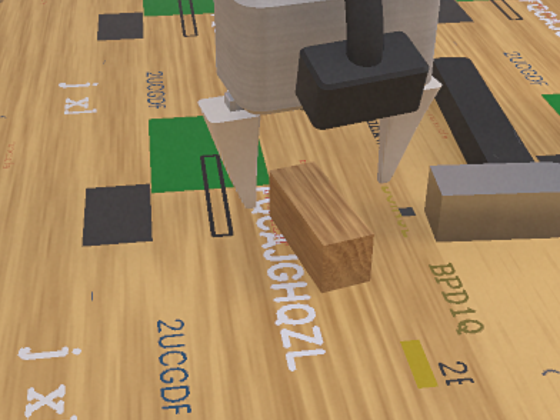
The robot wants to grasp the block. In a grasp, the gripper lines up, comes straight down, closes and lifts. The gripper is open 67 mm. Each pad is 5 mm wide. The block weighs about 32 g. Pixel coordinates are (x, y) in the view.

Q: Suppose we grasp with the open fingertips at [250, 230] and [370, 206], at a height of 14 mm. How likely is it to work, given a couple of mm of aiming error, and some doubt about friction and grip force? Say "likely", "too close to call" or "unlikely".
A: likely
